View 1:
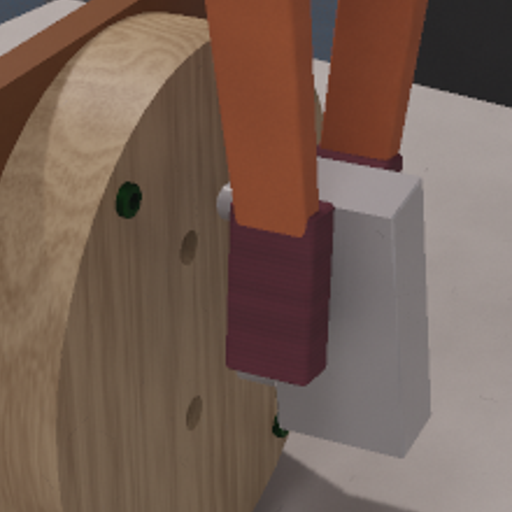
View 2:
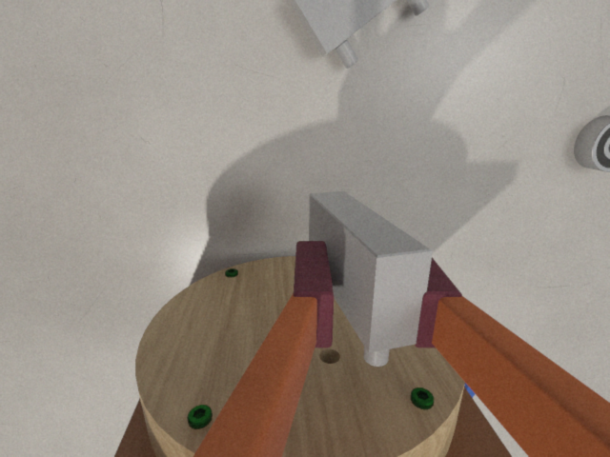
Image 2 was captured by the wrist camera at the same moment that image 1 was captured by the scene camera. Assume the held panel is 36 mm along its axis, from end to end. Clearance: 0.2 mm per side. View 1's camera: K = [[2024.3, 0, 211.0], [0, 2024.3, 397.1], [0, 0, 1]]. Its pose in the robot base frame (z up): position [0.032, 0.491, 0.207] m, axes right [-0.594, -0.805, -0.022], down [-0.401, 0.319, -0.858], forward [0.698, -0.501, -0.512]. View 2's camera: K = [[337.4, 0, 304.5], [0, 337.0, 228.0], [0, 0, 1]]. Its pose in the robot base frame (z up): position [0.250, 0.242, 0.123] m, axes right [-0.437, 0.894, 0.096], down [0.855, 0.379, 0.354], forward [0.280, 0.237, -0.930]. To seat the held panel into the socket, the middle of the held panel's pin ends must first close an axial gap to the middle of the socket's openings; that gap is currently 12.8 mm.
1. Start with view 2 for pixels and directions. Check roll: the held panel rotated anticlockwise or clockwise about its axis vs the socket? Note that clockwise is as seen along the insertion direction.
Anticlockwise
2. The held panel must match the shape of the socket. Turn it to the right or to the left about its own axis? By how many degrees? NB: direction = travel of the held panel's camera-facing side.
Left, 9 degrees
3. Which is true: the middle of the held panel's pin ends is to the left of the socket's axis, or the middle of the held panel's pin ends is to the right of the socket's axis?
Right
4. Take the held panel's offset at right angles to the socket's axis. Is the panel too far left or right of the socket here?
right
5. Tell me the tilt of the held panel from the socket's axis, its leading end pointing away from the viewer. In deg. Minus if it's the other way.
0
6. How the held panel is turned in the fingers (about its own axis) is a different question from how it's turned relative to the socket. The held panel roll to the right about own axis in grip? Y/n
Yes
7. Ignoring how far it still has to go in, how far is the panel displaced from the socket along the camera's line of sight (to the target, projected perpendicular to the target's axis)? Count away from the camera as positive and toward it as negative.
-15.2 mm
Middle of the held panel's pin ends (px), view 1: (233, 283)
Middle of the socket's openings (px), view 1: (191, 332)
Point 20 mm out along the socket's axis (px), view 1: (284, 354)
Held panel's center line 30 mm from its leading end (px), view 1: (382, 316)
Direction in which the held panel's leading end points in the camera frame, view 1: [-0.89, -0.22, 0.41]
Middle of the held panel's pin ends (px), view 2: (350, 320)
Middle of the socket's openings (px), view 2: (321, 322)
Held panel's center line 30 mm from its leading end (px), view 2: (355, 234)
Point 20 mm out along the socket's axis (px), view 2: (322, 276)
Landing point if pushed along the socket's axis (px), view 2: (348, 351)
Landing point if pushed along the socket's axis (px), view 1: (172, 269)
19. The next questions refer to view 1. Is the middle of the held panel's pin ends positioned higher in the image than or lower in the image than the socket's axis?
Higher
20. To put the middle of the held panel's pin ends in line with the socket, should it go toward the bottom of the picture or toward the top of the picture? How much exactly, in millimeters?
Down, 10.9 mm
